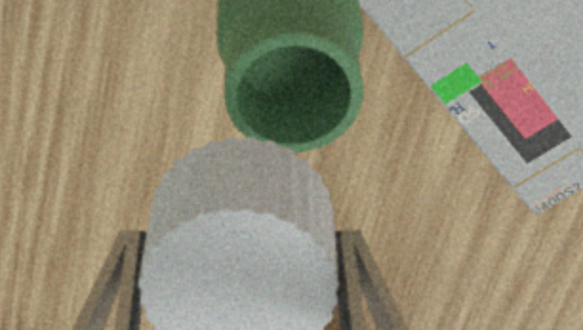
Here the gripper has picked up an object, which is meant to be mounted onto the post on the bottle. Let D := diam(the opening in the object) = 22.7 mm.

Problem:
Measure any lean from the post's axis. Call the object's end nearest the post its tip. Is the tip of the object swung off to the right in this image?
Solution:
Yes.

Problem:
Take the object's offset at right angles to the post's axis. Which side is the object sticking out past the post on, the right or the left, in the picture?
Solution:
left

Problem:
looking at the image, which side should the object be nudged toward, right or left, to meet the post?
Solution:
right

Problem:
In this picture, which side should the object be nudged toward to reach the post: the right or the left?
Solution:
It should be nudged toward the right.

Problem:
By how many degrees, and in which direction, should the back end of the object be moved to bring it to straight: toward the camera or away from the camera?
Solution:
4°, away from the camera

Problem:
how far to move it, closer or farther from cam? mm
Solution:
closer, 9.8 mm

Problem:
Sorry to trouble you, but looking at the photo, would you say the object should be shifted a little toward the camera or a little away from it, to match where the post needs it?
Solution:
toward

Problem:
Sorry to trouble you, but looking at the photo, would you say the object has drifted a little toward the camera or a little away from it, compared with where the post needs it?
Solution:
away
